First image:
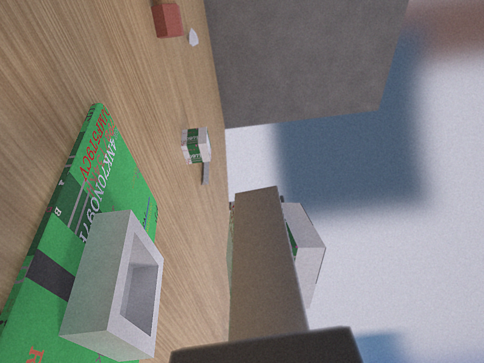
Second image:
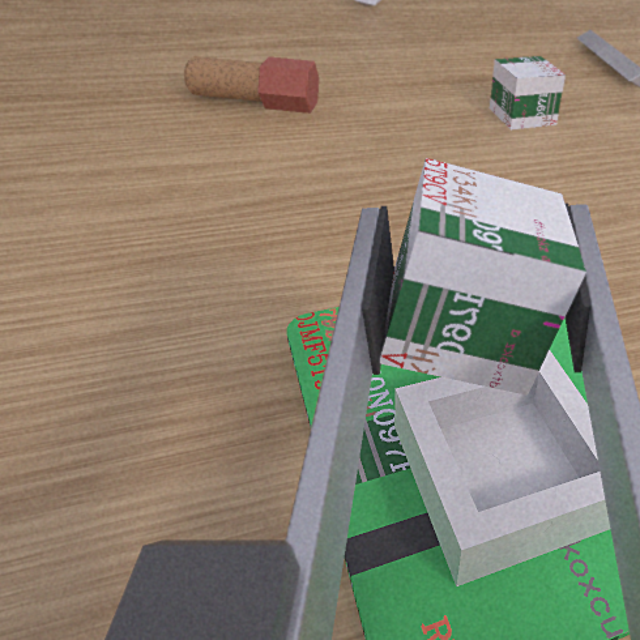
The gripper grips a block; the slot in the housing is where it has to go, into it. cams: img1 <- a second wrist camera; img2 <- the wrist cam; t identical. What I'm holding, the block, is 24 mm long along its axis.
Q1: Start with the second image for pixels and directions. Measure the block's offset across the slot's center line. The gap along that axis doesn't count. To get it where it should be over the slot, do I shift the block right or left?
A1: right
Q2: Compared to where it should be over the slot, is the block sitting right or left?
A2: left
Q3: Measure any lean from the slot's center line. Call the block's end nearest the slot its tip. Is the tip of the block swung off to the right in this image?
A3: No.
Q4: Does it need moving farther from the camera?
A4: Yes.
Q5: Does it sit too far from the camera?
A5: No.
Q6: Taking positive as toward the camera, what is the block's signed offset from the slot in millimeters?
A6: +7.3 mm
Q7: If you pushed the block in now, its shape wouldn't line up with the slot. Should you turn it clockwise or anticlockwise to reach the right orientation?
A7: Turn it anticlockwise.
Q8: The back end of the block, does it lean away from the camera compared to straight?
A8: Yes
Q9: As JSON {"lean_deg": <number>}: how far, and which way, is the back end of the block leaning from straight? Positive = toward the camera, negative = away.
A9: {"lean_deg": -6}
